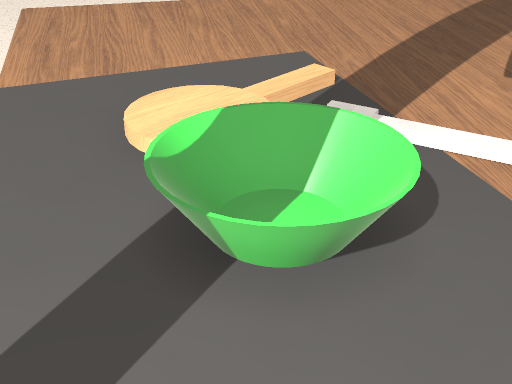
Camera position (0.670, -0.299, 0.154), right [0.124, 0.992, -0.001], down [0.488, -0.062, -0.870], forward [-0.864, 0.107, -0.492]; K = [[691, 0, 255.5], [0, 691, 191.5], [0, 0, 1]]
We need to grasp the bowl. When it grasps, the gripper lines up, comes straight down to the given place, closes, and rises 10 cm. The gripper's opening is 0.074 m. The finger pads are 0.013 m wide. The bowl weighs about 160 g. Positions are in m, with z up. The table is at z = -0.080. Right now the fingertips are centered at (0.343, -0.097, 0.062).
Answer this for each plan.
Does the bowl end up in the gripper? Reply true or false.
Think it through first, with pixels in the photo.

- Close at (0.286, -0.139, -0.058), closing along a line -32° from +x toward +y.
Open fingertips: (412, 196) and (438, 148)
Their height above the table: 0.022 m
Way in: a finger hits the bowl at (417, 156).
Answer: false
